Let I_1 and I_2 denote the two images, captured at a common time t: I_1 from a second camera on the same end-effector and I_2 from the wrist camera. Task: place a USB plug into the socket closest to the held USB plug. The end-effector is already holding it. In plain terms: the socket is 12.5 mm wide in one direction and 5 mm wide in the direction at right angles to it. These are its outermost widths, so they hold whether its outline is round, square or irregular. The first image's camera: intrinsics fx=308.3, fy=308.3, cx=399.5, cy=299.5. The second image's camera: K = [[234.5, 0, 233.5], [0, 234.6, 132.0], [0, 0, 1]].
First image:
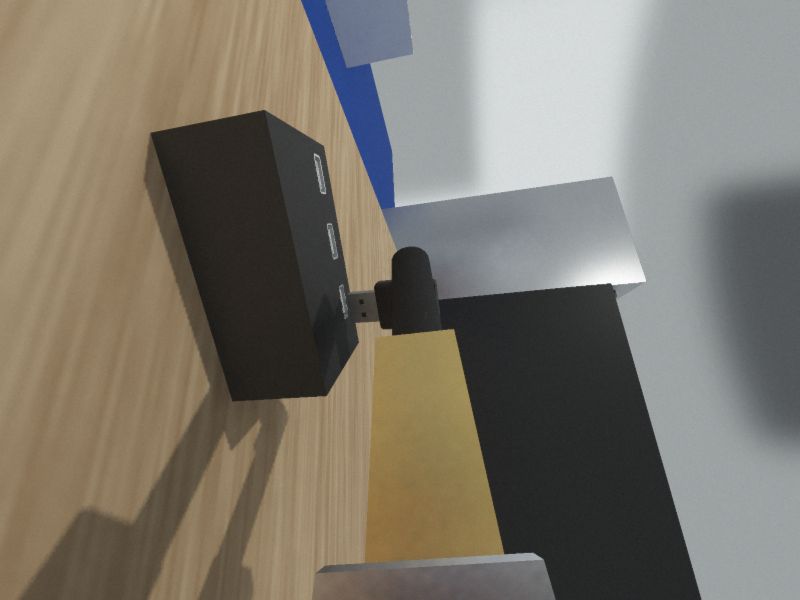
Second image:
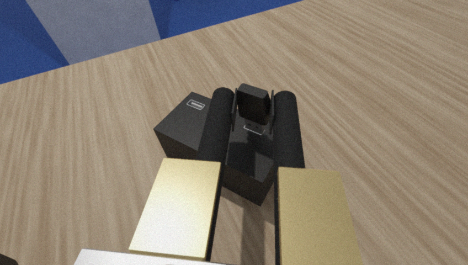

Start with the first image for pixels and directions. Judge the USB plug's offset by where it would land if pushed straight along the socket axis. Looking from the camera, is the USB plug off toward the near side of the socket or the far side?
Near side
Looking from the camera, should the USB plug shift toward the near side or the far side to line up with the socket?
Far side
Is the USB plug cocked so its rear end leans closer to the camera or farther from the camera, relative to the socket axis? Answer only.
Closer
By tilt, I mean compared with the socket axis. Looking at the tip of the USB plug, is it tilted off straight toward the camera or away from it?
Away
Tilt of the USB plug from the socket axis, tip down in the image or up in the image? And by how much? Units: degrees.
Up, 1 degree
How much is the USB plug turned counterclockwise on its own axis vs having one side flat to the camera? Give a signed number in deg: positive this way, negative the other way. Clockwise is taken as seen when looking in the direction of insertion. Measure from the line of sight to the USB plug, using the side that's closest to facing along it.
16
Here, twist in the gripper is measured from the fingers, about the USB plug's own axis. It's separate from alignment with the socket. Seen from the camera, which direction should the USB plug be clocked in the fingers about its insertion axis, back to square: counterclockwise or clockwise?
counterclockwise
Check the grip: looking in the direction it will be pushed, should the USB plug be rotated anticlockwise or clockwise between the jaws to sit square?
It should be rotated anticlockwise between the jaws.
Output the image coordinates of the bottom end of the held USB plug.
[351, 307]
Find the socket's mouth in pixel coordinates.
[343, 301]
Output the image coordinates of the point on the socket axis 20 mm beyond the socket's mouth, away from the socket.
[391, 296]
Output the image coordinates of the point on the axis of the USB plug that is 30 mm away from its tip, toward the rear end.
[424, 302]
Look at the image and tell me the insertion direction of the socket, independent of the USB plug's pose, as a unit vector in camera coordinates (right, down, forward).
[-0.99, 0.10, 0.14]
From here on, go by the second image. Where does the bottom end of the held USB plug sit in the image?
[255, 128]
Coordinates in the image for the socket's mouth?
[254, 128]
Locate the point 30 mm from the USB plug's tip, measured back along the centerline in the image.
[252, 96]
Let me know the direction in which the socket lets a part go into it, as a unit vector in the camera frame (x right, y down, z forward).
[0.05, 0.64, 0.77]
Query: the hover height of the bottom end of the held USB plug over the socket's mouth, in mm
3.6 mm
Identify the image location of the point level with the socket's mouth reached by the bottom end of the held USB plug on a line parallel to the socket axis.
[255, 132]
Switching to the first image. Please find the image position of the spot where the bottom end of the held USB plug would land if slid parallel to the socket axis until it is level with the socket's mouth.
[342, 308]
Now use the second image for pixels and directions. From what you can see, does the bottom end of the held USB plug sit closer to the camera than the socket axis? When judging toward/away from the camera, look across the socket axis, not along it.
Yes
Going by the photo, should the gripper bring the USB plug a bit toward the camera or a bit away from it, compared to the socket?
A bit away from the camera, 3.4 mm.
